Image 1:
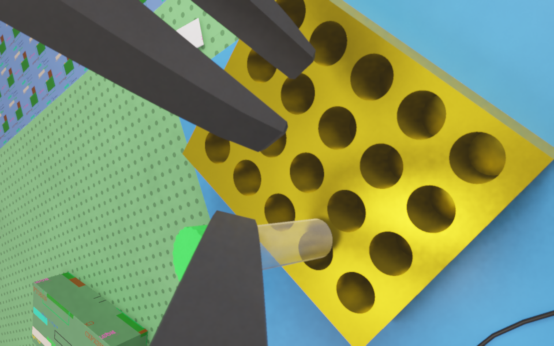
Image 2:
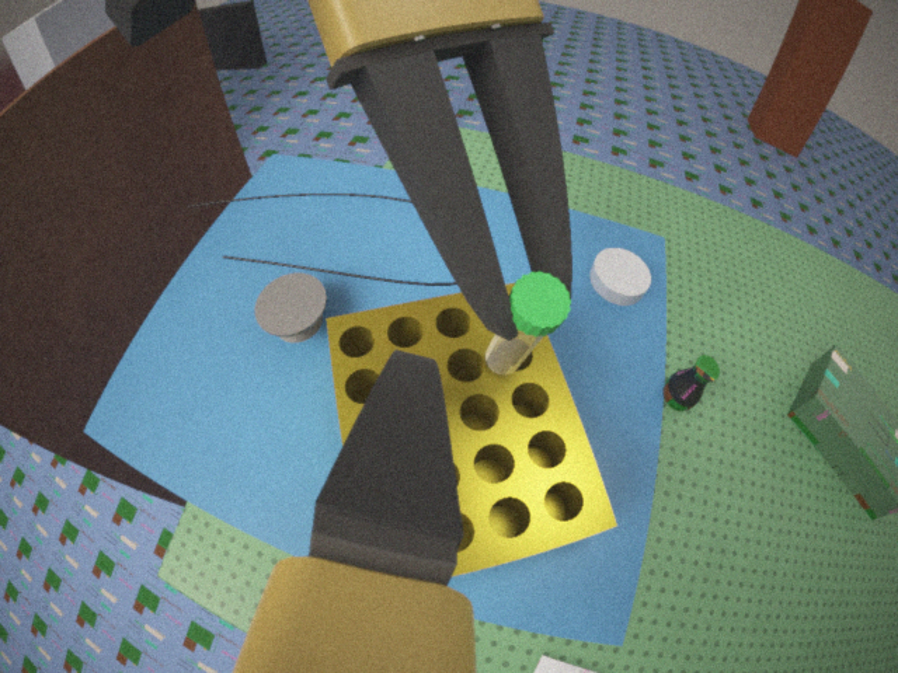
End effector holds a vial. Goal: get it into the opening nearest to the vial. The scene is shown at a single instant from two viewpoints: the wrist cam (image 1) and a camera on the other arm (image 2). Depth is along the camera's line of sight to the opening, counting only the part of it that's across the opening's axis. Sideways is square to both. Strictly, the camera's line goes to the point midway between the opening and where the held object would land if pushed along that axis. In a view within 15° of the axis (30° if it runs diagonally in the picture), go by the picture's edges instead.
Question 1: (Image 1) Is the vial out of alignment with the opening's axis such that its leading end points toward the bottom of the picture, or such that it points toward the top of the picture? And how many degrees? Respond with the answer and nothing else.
9 deg down

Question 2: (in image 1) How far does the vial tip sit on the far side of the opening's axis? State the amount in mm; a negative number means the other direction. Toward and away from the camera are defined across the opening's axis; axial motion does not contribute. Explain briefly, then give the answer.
Image 1: leading end at [318, 238], opening at [315, 250]
Image 2: leading end at [502, 358], opening at [514, 354]
Let g be the gap along the axis, d the offset away from image 1's camera, and s the offset downward in image 1
s ≈ -5.5 mm
In image 1 it looks -4.2 mm out along the axis: 0.58 g + 0.82 d + 0.02 s = -4.2
In image 2 it looks -6.2 mm across the axis (right is positive): 0.99 d - 0.17 s = -6.2
Solving: g = 3.1 mm, d = -7.2 mm
Final answer: -7.2

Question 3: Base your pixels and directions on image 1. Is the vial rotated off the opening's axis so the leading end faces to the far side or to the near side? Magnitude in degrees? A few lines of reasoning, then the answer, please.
Leading end at [318, 238]
50 mm back along its center line: [248, 249]
If it were straight, that would be at [261, 262]
The difference has a component of 7.9 px to the far side
At about 1.61 px/mm, that's 7.9 / 1.61 = 4.9 mm
Its back end leans asin(4.9 / 50) = 6° that way, so its leading end points to the near side
Final answer: 6 deg to the near side

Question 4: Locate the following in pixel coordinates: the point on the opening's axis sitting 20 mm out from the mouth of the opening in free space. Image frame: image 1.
[295, 259]

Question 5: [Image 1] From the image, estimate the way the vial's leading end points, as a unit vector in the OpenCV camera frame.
[0.72, 0.00, 0.70]

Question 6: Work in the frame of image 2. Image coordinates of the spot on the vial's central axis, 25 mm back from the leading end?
[512, 344]

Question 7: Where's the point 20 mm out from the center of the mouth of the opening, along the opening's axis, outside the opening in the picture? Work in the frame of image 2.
[519, 338]

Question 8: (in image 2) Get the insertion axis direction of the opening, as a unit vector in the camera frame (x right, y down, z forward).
[-0.02, 0.51, 0.86]

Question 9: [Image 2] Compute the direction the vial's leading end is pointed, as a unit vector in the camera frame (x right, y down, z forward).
[-0.09, 0.35, 0.93]

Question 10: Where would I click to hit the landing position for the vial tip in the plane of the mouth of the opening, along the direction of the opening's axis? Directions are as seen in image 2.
[502, 360]

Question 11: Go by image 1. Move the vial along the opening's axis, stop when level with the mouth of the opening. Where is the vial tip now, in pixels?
[321, 236]

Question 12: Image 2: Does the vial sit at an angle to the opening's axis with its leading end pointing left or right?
Left

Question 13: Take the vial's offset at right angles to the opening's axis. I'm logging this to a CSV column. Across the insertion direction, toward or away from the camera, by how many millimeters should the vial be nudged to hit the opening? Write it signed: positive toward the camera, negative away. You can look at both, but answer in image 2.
-6.5
